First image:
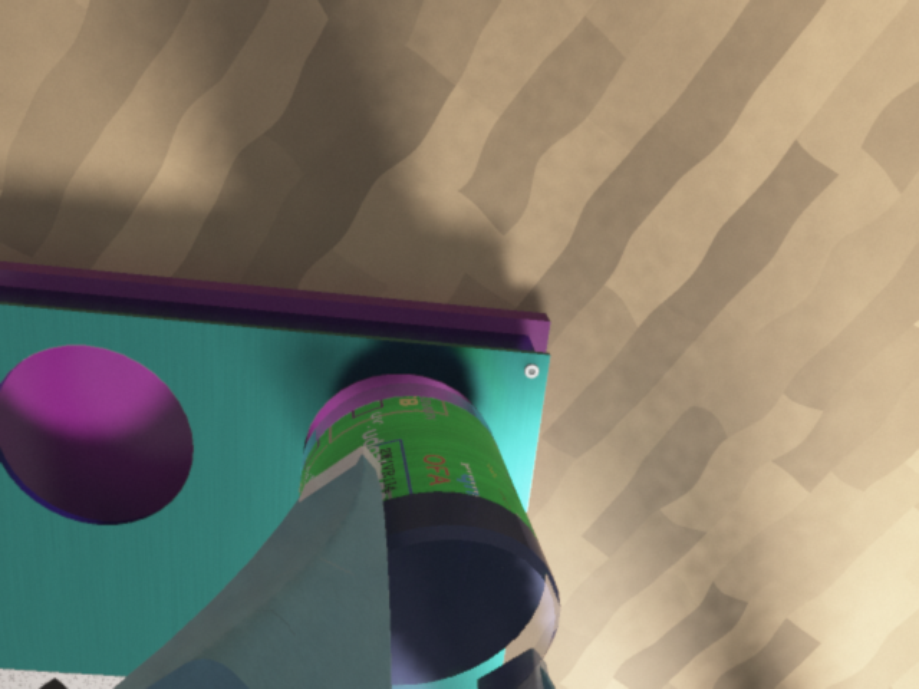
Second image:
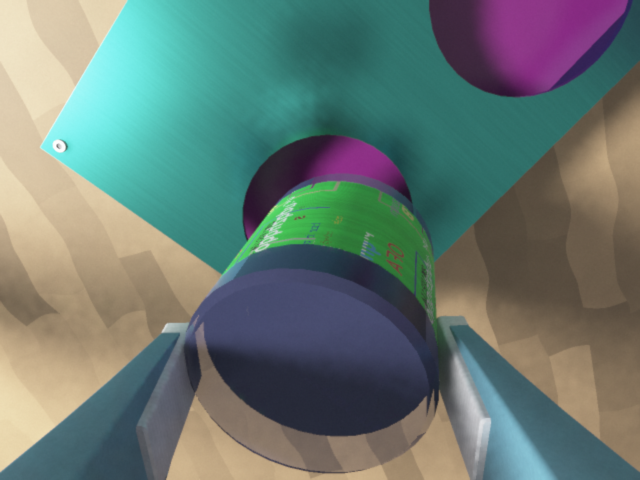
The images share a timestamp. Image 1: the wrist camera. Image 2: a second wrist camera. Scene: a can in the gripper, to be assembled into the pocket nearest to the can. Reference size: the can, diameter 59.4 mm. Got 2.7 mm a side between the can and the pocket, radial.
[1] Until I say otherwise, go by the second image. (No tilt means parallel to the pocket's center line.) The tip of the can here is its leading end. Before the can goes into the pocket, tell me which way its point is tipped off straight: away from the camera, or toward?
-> Toward

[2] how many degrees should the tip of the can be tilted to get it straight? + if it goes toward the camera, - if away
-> -3.4°

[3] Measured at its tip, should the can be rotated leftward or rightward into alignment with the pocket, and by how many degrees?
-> Leftward, 10.9°

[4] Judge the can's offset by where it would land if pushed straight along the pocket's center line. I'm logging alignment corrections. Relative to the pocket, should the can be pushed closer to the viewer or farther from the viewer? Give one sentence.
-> It should be pushed closer to the viewer.

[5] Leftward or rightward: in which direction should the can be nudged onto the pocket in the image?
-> Leftward
